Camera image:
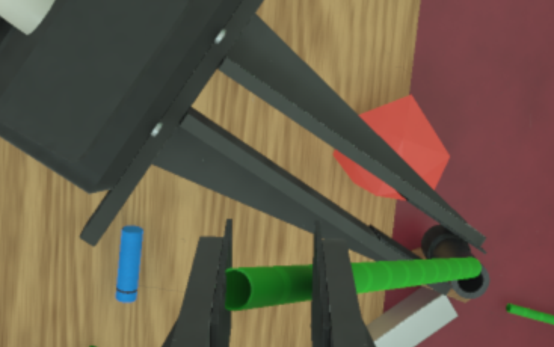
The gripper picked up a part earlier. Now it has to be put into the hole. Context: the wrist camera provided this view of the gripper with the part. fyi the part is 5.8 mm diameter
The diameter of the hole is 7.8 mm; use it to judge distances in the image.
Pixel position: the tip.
(471, 267)
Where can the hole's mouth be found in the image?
(470, 280)
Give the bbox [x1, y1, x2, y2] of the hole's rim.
[457, 267, 483, 293]
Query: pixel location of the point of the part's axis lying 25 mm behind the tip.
(452, 269)
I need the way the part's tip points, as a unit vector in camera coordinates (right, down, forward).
[0.41, 0.16, 0.90]
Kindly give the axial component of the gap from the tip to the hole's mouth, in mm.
1.5
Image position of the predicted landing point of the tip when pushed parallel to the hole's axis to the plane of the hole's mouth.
(470, 266)
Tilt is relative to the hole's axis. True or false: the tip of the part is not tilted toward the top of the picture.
True
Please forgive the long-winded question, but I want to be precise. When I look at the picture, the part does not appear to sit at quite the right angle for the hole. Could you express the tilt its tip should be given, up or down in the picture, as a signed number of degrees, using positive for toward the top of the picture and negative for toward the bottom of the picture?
+12°
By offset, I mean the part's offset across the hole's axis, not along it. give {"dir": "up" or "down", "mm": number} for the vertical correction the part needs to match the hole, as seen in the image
{"dir": "down", "mm": 4.2}
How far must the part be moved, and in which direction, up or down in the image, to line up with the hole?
4.2 mm down
